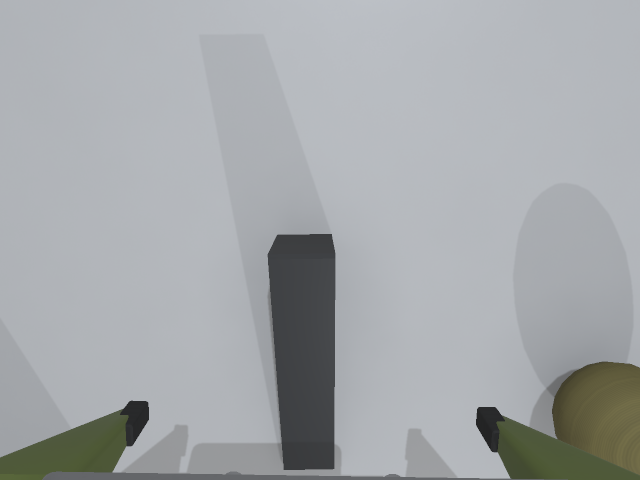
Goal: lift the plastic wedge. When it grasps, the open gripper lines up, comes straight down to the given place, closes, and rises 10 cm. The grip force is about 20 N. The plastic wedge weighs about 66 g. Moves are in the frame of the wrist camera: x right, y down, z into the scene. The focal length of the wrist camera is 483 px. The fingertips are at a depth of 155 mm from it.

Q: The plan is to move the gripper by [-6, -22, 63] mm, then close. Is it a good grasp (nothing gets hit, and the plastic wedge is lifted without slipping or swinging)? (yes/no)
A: yes

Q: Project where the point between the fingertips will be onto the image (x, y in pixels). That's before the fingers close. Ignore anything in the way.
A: [302, 314]

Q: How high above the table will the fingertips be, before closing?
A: 14 mm

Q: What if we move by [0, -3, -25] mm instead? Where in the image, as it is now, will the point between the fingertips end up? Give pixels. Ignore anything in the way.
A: [312, 433]

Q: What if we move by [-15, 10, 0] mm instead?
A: [266, 445]

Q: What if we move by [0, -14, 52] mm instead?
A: [315, 337]
